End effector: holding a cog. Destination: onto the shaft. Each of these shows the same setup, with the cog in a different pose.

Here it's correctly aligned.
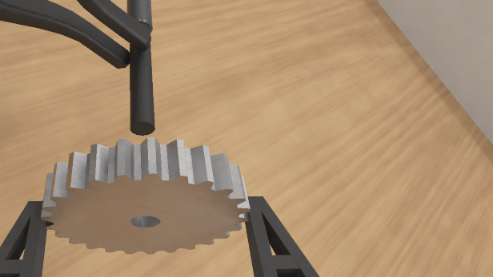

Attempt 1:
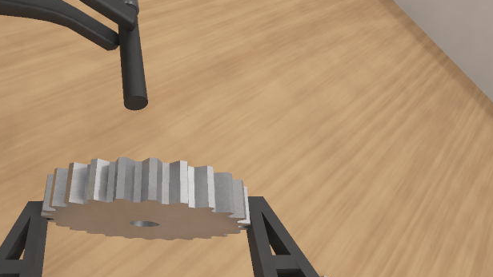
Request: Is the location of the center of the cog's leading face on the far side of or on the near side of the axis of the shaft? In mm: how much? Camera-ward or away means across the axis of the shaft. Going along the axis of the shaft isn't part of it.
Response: 1.7 mm to the far side
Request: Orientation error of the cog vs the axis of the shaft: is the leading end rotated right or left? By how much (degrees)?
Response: 8 degrees right
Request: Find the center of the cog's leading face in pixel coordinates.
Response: [145, 189]

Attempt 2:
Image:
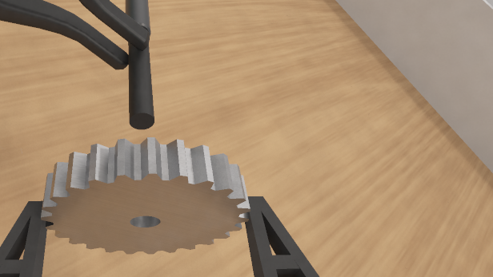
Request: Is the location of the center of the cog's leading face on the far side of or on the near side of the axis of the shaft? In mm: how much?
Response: 4.9 mm to the far side
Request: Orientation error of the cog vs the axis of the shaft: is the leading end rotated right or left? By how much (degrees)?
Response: 1 degree right
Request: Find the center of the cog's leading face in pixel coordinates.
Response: [144, 189]
